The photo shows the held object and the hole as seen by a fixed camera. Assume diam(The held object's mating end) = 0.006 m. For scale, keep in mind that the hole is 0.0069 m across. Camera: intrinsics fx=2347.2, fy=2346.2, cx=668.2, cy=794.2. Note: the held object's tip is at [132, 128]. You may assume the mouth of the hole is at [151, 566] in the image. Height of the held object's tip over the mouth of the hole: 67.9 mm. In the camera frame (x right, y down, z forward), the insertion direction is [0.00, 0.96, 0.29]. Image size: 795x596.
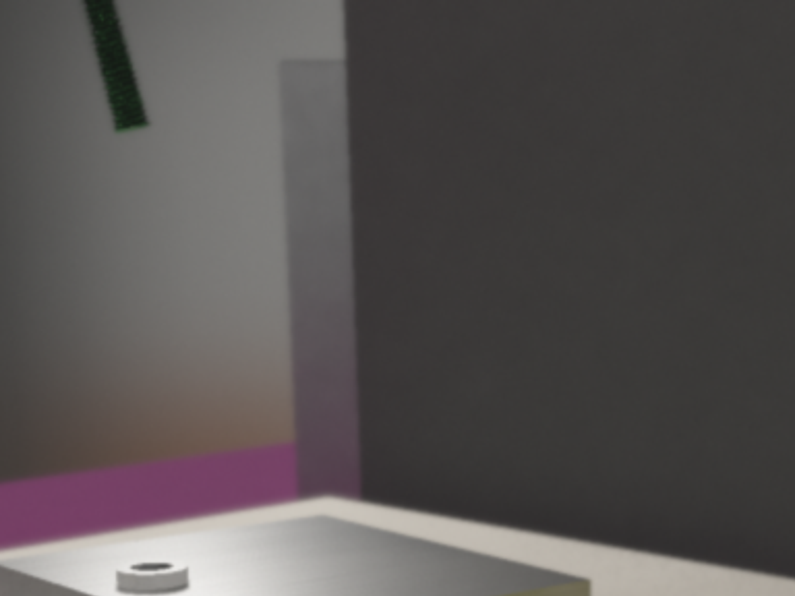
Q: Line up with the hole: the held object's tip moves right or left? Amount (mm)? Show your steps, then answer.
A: Tip at [132, 128], hole at [151, 566]
Gap along the axis ≈ 67.9 mm
Pushed straight in, it lands at [159, 564]
Its miss has a component of 8.1 px right
Scale that way ≈ 6.33 px/mm
Offset = 8.1 / 6.33 = 1.3 mm
=> Left, 1.3 mm

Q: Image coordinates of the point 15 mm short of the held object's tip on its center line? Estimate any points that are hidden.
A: [105, 28]

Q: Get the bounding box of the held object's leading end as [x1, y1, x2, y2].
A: [114, 124, 151, 133]

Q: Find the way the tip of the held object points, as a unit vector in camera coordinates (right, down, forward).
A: [0.18, 0.90, 0.40]

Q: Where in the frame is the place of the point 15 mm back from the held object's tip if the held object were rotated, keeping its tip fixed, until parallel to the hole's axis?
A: [126, 26]
